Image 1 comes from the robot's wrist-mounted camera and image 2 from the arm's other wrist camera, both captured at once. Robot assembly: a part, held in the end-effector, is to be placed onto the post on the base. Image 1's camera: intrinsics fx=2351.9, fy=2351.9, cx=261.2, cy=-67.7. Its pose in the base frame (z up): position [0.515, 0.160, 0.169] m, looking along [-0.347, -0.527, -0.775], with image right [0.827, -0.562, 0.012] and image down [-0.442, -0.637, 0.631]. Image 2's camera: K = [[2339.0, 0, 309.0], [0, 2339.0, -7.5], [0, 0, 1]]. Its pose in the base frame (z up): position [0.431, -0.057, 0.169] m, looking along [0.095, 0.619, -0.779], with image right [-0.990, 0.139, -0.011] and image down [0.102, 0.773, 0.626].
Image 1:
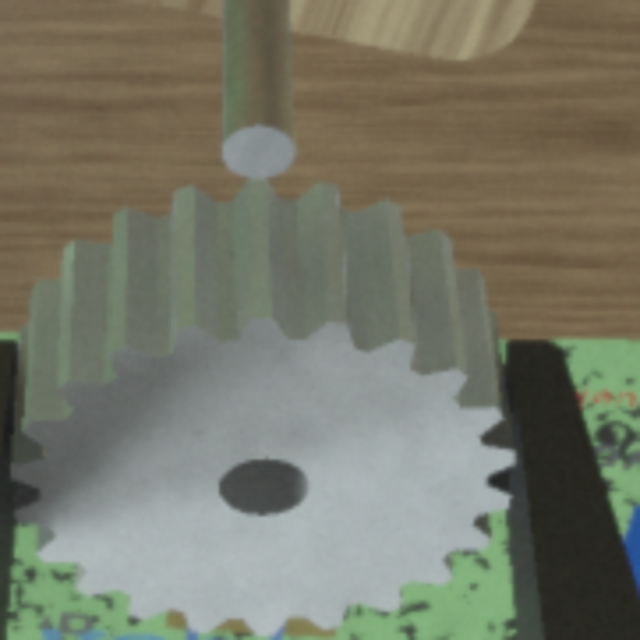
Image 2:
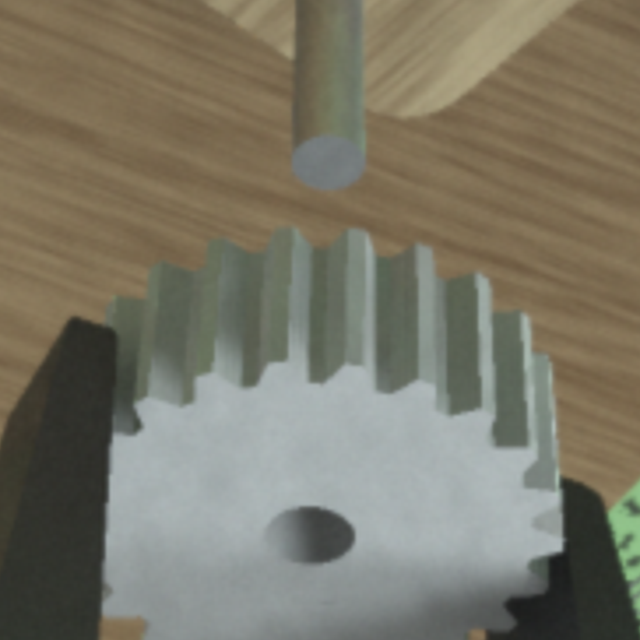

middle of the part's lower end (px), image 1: [258, 347]
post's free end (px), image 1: [258, 152]
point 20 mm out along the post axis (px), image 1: [261, 361]
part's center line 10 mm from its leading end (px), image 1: [263, 468]
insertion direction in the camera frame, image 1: [-0.01, -0.63, 0.78]
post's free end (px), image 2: [328, 162]
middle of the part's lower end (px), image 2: [314, 398]
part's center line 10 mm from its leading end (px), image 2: [310, 517]
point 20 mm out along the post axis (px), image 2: [326, 368]
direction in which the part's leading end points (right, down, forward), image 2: [0.03, -0.62, 0.79]
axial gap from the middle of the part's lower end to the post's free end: 0.0207 m
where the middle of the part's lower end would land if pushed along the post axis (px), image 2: [317, 184]
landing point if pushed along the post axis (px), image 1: [255, 130]
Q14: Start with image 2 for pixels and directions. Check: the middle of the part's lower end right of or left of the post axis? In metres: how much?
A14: left, 0.0008 m
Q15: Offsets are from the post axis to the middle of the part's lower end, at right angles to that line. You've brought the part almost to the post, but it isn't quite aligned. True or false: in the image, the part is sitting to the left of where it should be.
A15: True
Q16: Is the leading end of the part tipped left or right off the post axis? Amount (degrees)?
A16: right, 1°
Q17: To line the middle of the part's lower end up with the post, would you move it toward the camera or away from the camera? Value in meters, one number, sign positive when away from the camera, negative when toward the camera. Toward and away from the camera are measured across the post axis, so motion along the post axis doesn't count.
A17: -0.0021
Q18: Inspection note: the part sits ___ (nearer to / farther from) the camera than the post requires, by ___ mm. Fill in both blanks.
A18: Farther from, 2.1 mm
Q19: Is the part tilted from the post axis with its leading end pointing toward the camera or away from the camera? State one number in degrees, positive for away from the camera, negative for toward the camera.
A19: +1
